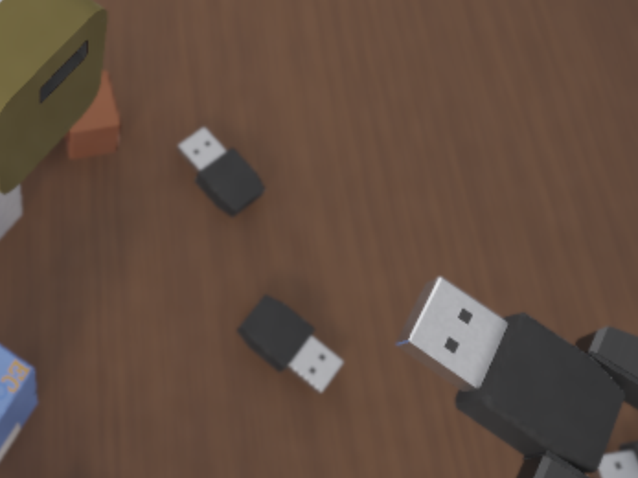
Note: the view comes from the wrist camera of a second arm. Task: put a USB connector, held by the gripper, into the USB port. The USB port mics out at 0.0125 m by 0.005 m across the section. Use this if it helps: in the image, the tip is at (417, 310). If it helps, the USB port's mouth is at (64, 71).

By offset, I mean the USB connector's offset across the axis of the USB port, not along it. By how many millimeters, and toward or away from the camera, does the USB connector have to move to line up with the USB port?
2.2 mm toward the camera.

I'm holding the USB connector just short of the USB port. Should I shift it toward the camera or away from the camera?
I should shift it toward the camera.

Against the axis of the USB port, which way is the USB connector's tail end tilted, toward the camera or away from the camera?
Away

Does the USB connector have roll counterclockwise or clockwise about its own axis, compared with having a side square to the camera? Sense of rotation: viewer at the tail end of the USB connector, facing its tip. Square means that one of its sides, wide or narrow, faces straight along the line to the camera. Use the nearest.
Clockwise

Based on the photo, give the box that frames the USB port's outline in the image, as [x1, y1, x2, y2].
[40, 41, 86, 102]

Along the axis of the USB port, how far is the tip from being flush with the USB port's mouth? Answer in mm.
68.1 mm

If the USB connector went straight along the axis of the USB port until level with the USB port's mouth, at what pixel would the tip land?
(73, 64)
